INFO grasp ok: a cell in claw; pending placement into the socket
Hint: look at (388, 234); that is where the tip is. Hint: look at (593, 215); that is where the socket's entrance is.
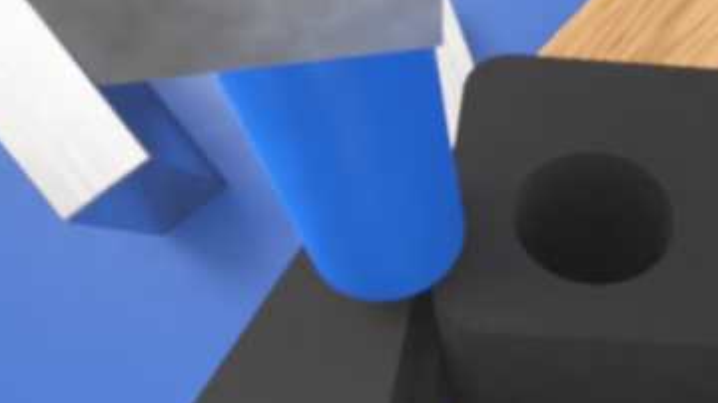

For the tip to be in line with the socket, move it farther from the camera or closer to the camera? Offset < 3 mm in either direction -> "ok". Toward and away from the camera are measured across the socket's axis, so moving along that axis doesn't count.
ok
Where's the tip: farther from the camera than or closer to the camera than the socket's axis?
closer
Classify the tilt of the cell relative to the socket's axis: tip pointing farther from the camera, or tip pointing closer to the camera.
farther
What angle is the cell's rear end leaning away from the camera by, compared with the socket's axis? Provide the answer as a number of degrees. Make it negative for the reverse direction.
-4
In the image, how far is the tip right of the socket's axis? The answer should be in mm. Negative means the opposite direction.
-14.6
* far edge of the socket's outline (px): (586, 152)
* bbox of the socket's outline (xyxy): [512, 152, 674, 284]
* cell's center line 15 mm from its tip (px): (339, 87)
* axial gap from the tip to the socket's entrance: 1.5 mm
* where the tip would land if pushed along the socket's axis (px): (391, 246)
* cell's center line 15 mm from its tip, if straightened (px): (347, 71)
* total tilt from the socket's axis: 4°
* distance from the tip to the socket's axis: 14.8 mm
